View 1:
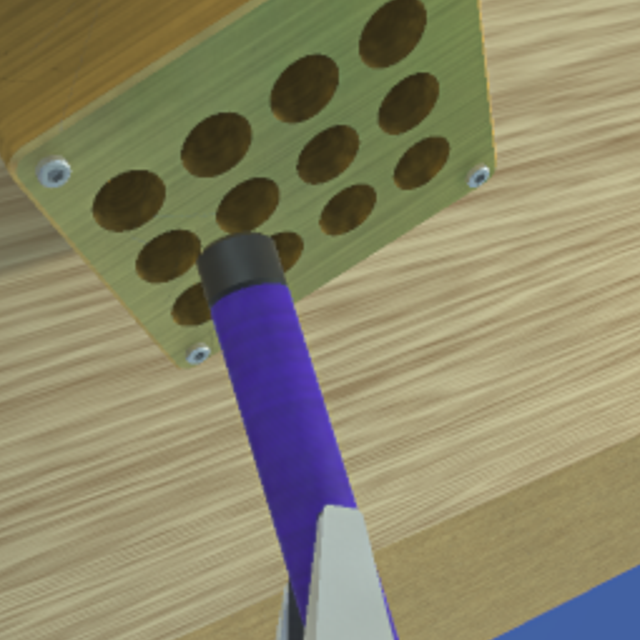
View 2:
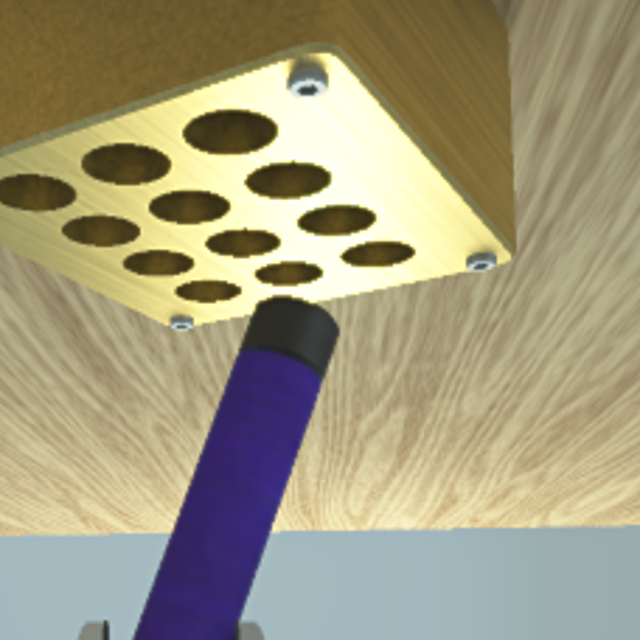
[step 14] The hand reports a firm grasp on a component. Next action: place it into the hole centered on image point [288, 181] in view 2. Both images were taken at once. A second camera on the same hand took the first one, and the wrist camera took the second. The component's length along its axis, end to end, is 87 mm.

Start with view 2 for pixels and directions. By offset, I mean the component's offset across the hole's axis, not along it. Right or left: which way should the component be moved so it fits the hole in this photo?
left
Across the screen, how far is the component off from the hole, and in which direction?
1.2 mm to the right
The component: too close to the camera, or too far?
Too close
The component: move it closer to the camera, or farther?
Farther
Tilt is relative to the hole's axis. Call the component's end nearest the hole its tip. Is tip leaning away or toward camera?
away
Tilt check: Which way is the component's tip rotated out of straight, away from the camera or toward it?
The tip is rotated 8° away from the camera.
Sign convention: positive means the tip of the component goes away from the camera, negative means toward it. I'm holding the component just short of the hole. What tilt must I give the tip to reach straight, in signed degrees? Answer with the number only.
-8
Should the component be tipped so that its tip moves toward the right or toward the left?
Its tip should move toward the left.
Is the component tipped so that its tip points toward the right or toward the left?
Its tip points toward the right.
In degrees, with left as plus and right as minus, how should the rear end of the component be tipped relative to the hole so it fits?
-19°
